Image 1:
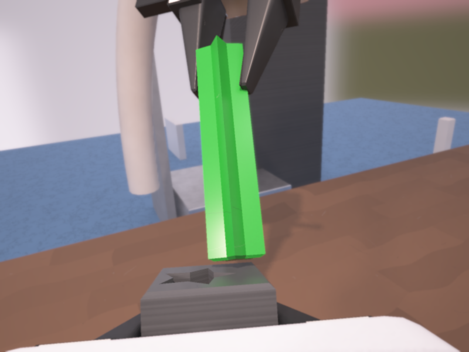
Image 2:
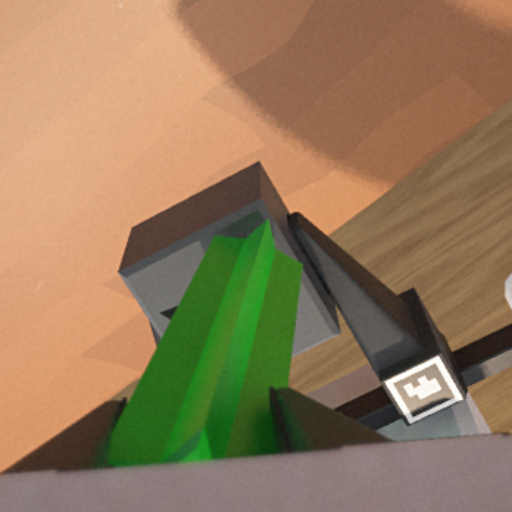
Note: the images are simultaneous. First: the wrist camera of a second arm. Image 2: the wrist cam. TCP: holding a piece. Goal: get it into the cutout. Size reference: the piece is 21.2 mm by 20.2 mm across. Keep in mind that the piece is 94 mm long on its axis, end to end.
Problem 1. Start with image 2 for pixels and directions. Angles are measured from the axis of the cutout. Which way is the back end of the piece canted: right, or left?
It's canted left.
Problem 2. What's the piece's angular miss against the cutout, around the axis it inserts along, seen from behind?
27.1 degrees clockwise
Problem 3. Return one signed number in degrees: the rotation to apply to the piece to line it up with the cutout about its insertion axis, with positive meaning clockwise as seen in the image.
-27.1
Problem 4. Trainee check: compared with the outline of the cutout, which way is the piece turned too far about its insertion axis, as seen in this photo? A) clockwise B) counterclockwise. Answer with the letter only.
A
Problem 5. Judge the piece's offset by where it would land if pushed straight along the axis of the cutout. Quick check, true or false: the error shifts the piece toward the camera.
True
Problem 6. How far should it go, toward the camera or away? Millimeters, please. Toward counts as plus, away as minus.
-16.6 mm
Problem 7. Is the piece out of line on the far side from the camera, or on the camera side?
On the camera side, 16.6 mm.
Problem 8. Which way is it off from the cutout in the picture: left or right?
Right
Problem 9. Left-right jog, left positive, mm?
8.4 mm
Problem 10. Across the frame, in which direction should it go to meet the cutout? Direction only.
left
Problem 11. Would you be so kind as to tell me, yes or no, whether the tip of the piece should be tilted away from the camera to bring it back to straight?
No
